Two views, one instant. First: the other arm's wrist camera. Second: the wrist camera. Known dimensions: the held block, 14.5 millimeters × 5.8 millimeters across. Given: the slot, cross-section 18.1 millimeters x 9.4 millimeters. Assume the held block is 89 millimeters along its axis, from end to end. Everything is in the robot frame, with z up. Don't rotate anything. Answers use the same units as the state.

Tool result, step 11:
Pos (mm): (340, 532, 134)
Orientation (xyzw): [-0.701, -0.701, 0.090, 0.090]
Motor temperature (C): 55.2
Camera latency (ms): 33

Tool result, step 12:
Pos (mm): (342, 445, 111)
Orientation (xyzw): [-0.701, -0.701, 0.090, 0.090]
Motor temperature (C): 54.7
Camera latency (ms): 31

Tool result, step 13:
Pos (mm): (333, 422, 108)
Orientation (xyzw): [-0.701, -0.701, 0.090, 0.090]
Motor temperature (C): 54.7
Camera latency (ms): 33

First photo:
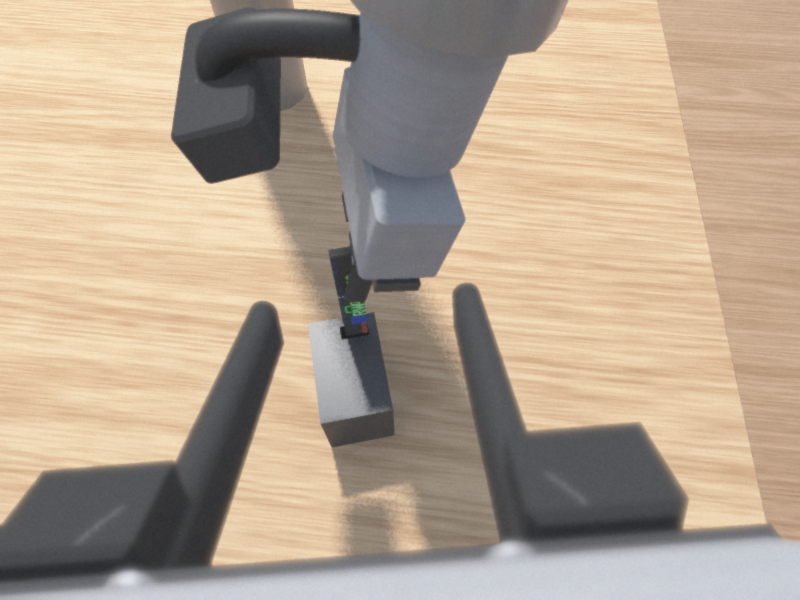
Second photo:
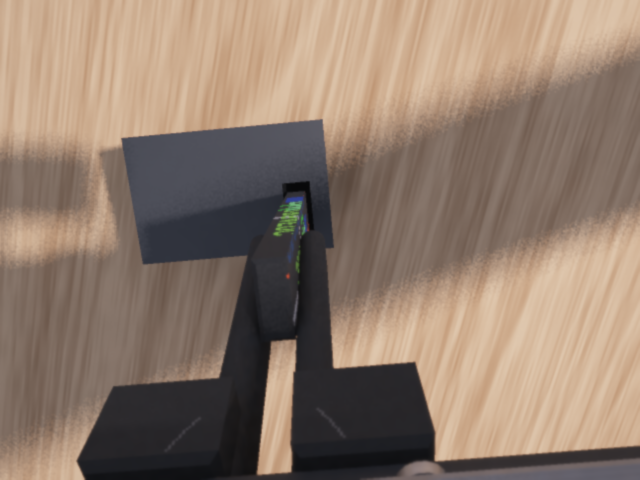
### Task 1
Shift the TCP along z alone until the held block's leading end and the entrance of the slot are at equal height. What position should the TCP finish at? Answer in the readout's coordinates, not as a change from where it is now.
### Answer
(333, 422, 108)

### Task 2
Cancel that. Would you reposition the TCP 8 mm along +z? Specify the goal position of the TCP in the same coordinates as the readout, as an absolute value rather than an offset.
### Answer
(333, 422, 116)
